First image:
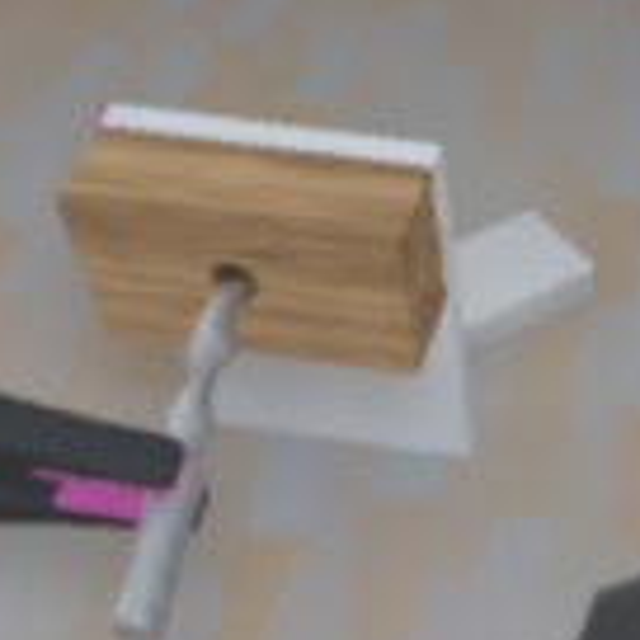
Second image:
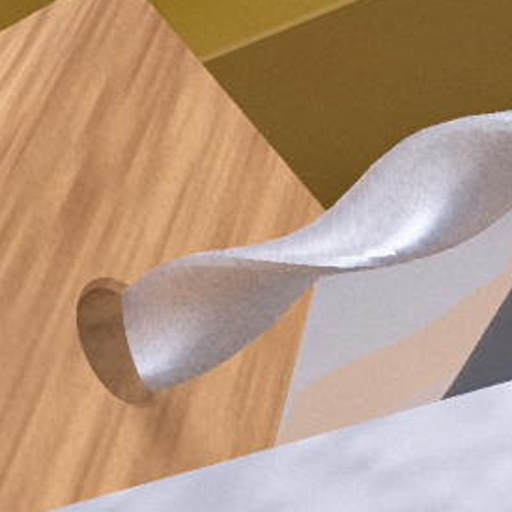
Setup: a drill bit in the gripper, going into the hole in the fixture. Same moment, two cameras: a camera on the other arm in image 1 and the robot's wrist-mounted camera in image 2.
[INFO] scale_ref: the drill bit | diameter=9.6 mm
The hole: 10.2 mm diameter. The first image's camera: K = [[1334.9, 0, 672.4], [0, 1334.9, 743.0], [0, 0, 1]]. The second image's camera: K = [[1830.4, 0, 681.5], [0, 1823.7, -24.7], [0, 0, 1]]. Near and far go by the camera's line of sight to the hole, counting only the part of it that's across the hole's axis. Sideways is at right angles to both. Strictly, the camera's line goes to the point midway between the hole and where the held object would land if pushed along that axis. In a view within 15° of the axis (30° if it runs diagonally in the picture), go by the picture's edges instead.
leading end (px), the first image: (229, 290)
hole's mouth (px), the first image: (235, 285)
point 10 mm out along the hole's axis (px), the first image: (220, 314)
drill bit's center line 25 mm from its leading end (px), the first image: (207, 373)
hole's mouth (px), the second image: (125, 341)
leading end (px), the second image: (140, 339)
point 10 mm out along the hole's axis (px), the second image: (223, 292)
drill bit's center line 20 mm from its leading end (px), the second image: (353, 231)
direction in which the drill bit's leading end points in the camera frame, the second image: [-0.88, 0.46, 0.09]
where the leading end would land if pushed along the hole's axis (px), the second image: (124, 348)
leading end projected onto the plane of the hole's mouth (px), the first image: (232, 285)
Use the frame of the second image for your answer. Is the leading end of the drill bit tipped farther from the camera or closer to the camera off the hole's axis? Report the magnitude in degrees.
8° closer
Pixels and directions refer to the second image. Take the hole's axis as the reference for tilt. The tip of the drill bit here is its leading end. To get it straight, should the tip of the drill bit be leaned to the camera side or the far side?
Lean it 8° to the far side.
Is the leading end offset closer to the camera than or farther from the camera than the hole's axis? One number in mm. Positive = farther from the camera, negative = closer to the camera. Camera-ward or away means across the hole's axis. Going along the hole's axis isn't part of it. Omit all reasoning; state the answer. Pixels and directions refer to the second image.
-1
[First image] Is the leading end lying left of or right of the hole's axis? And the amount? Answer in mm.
1 mm left
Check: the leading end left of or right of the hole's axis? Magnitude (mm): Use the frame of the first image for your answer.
1 mm left
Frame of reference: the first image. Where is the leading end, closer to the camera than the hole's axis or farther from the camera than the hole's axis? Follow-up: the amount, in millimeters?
0 mm
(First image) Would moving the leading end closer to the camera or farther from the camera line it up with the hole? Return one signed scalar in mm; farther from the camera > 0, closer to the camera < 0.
0
